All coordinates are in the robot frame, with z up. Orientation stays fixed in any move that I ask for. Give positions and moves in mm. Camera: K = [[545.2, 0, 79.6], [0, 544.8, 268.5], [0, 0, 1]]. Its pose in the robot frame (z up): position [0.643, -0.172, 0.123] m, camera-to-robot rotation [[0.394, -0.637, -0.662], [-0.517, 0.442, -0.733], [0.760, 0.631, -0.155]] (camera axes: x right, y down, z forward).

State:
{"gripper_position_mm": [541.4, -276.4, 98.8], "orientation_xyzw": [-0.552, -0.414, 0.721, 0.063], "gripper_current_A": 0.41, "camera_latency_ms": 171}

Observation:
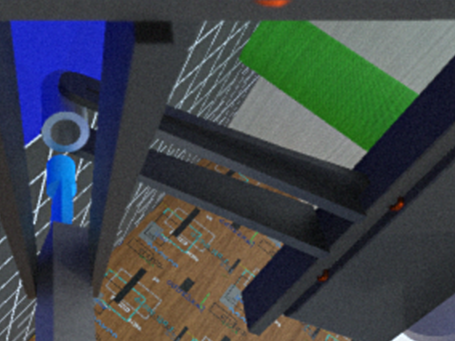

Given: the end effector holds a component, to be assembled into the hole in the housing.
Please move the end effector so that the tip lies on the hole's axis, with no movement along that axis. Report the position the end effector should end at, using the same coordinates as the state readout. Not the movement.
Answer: [552.1, -274.7, 96.6]
